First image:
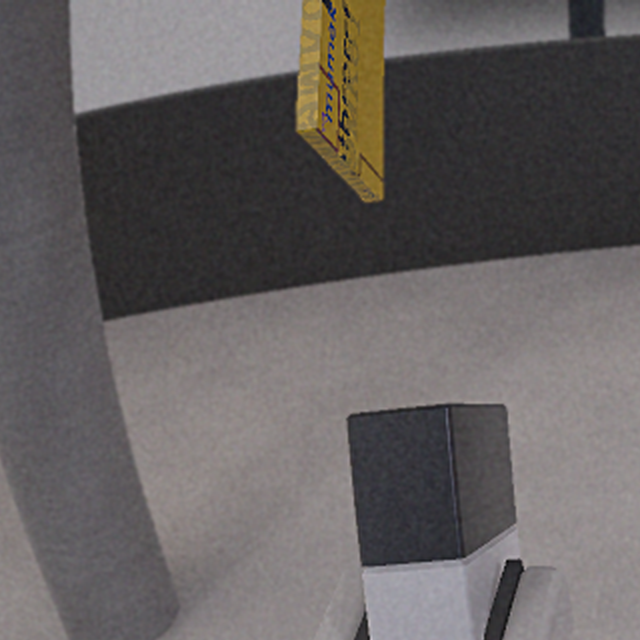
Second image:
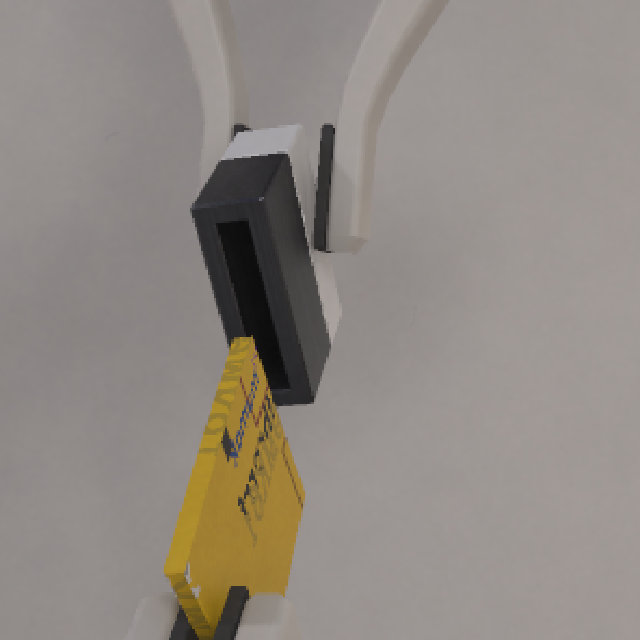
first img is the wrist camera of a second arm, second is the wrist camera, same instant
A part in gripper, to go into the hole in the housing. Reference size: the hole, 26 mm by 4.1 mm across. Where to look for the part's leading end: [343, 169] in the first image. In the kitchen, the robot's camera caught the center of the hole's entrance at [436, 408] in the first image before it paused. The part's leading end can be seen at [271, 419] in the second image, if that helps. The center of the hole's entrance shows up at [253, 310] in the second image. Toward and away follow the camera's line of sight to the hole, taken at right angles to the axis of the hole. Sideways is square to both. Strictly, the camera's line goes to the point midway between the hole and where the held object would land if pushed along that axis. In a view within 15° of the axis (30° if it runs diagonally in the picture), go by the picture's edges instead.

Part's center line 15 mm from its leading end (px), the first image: [346, 41]
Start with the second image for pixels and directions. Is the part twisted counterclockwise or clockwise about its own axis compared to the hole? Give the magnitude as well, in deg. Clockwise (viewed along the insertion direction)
0.2° counterclockwise
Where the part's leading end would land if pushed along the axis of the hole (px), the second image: [314, 299]
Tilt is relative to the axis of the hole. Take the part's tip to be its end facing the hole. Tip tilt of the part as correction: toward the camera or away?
As correction, the tip should be tilted 5.4° away from the camera.
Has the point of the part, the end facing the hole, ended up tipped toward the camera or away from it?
Toward the camera
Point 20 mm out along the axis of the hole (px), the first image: [424, 215]
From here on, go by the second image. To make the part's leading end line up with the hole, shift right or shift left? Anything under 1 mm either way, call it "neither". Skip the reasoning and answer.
Left
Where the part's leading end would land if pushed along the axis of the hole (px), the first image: [356, 416]
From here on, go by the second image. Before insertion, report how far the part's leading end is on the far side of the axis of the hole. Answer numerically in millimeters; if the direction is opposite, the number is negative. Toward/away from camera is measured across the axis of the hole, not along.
-5
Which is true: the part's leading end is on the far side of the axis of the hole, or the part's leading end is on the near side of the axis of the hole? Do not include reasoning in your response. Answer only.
Near side
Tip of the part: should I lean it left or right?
Right.
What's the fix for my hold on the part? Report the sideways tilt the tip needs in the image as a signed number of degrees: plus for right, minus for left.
3.4°
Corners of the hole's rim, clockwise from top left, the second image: [215, 224], [246, 220], [289, 390], [260, 392]
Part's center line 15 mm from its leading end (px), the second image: [246, 519]
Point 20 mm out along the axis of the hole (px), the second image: [215, 400]
